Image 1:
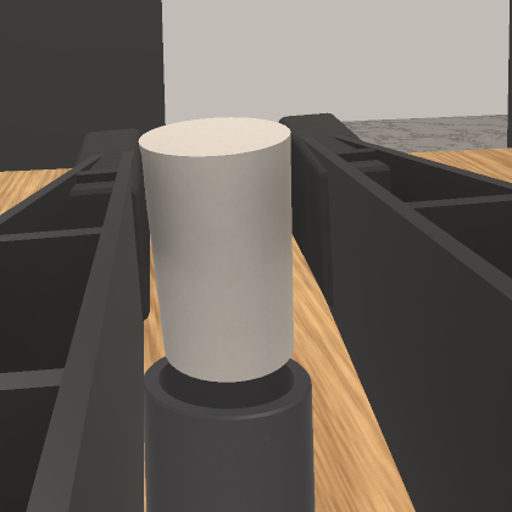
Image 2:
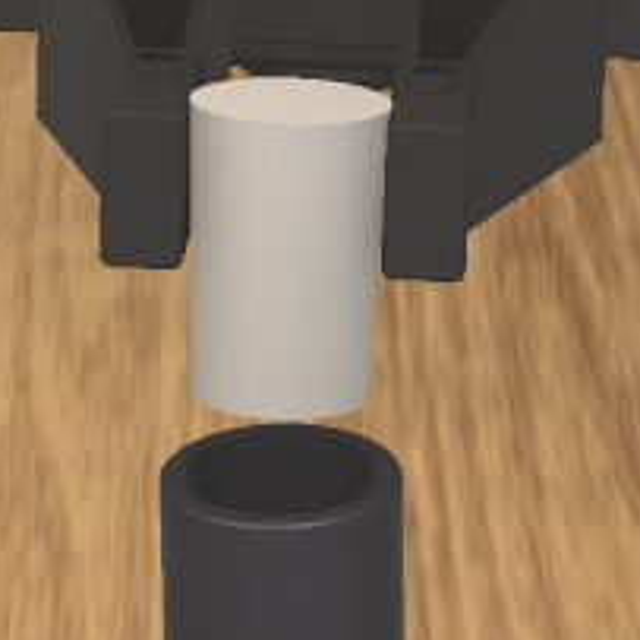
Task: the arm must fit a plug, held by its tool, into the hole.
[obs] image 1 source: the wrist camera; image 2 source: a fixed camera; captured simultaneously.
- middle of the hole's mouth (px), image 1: [226, 376]
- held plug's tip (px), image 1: [228, 345]
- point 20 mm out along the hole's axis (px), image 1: [222, 261]
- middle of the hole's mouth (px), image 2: [280, 472]
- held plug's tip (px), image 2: [280, 393]
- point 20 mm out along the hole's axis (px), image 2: [277, 317]
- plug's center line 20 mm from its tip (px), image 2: [286, 231]
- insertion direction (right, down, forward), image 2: [0.01, 0.93, 0.37]
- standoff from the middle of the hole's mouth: 8 mm
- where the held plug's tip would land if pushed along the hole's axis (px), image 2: [281, 452]
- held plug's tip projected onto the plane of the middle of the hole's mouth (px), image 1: [230, 391]
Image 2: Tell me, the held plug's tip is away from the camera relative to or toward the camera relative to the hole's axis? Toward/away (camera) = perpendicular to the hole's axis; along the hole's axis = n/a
away
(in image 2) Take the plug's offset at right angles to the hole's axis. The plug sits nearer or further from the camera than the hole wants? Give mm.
Further, 6 mm.
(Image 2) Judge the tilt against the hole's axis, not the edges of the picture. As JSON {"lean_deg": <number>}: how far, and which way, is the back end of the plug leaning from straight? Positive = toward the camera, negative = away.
{"lean_deg": -8}
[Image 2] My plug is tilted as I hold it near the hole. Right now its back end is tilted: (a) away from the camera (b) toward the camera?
a
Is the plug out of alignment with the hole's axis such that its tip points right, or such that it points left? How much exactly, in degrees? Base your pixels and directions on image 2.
3° left
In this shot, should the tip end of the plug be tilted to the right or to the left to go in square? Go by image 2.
It should be tilted to the right.
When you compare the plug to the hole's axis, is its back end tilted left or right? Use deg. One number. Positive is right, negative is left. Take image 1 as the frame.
-2
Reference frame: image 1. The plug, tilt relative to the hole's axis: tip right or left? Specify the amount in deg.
2° right
